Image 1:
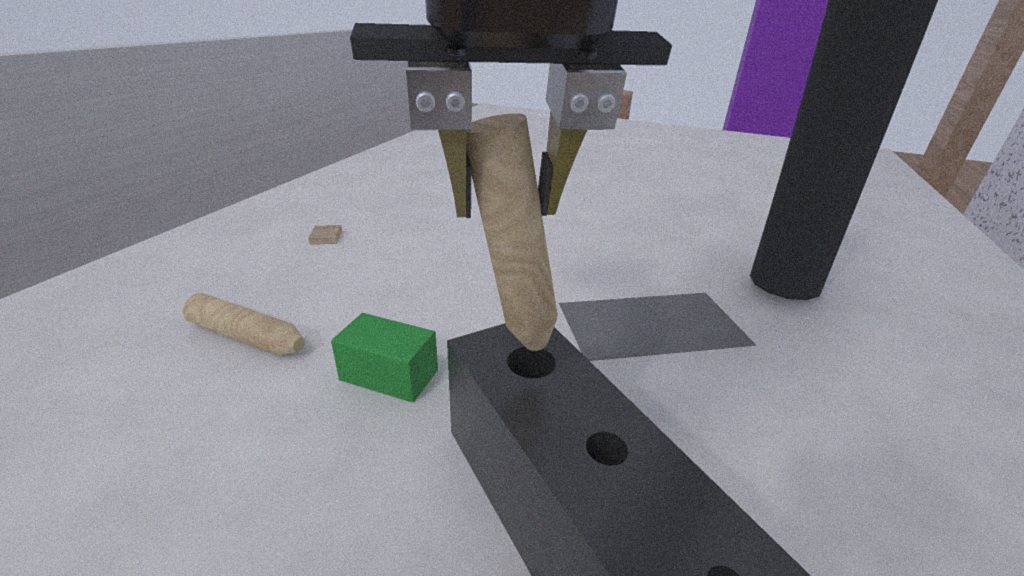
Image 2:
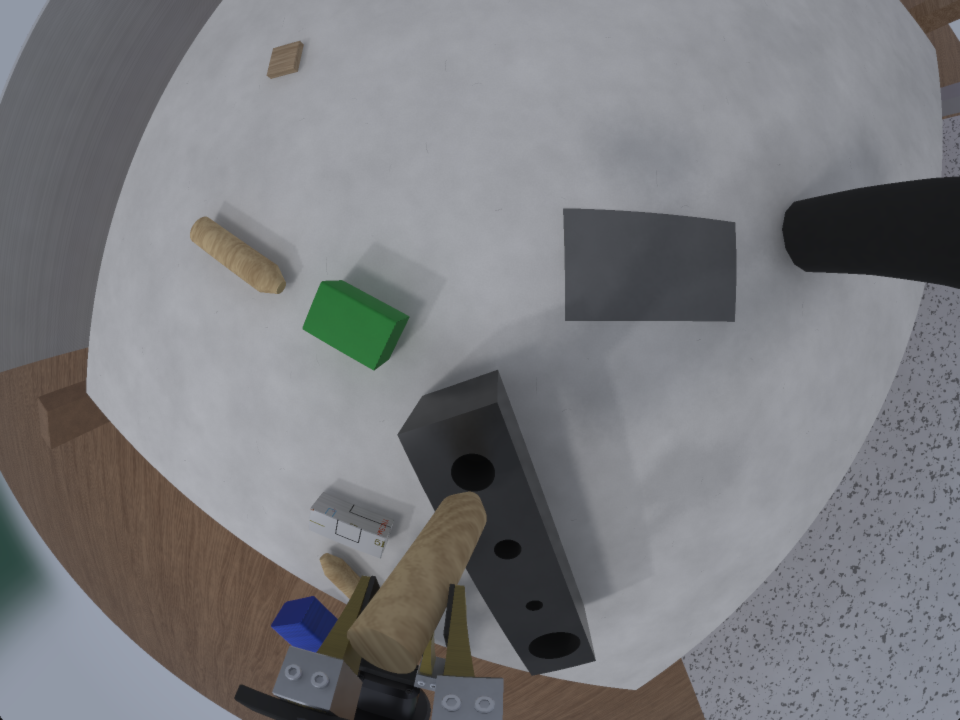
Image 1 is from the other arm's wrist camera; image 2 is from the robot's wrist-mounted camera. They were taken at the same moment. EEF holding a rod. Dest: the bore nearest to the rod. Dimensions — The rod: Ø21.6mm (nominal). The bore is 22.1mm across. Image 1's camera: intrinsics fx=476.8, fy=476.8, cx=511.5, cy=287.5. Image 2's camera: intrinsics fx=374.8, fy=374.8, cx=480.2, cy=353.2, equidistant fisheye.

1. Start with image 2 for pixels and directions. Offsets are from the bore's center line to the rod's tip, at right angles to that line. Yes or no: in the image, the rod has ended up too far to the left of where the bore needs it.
No

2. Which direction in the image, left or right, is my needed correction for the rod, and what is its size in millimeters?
Left, 0.8 mm

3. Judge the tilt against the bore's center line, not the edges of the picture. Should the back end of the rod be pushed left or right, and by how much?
Right, 12°

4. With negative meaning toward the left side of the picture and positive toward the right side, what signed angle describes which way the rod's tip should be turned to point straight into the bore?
-12°

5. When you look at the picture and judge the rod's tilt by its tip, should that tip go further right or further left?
The tip should go further left.

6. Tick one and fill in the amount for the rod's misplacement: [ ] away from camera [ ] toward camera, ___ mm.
Away from camera, 6.2 mm
